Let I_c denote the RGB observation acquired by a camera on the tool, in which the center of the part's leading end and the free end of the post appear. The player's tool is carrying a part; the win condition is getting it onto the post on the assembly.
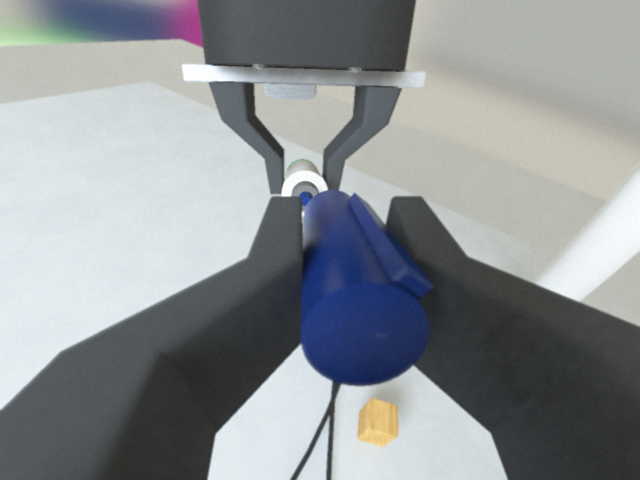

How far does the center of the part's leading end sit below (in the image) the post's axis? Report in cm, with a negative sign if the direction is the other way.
-0.1
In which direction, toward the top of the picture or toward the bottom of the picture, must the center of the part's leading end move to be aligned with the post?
down
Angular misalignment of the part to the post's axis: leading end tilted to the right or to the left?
right
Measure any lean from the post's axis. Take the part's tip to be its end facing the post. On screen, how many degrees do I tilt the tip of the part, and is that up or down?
2°, down
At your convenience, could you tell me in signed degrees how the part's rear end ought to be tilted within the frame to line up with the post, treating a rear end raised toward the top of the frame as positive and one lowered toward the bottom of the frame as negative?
+2°
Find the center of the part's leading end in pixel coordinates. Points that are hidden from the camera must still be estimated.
(331, 217)
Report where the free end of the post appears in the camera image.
(306, 201)
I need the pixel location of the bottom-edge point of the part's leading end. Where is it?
(330, 242)
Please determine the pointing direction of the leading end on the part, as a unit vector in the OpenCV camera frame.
[-0.01, -0.39, 0.92]
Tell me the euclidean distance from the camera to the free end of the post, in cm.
11.3 cm
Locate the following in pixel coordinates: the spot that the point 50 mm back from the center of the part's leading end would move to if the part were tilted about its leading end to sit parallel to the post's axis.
(373, 316)
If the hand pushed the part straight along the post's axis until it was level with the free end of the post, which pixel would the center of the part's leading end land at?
(323, 197)
